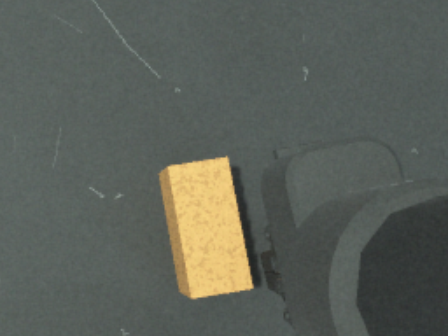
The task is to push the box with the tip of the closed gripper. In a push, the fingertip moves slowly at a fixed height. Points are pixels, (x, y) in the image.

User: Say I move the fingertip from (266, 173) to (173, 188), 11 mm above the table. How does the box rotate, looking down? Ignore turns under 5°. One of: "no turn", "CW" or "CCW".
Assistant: CCW
